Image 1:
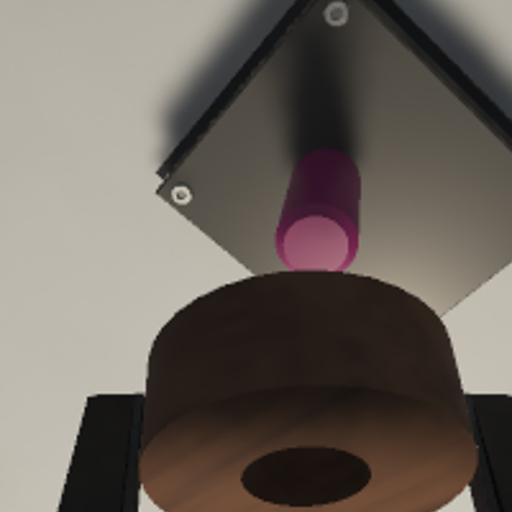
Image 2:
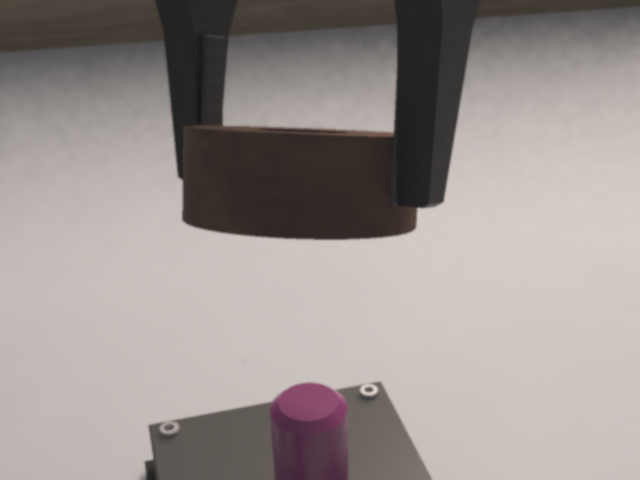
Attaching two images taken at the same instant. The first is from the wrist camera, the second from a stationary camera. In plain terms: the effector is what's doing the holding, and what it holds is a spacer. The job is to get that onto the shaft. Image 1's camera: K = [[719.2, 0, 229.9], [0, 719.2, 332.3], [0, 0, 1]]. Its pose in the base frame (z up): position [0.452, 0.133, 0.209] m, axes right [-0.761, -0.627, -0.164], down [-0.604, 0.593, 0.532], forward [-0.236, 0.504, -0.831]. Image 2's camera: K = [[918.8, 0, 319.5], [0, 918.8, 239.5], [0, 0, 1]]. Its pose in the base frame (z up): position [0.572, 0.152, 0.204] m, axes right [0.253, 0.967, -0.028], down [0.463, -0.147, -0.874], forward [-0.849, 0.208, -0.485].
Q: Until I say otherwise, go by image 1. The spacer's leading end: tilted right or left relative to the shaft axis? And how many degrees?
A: 10.3° left
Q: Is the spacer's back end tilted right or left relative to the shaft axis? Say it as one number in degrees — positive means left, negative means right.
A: -10.3
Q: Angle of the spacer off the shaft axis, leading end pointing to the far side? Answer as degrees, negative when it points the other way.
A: -18.5
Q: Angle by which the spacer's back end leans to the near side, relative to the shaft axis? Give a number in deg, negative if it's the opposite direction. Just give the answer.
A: -18.5
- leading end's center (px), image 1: (298, 371)
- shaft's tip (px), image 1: (315, 246)
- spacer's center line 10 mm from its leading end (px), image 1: (302, 427)
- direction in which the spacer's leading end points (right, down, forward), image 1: [0.00, -0.78, 0.62]
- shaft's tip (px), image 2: (308, 401)
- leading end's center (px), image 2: (299, 222)
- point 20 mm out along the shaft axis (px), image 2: (305, 326)
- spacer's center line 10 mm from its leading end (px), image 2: (301, 172)
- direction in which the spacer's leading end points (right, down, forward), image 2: [-0.04, 0.99, 0.14]
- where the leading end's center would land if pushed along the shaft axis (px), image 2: (307, 401)
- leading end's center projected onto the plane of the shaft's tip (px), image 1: (316, 246)
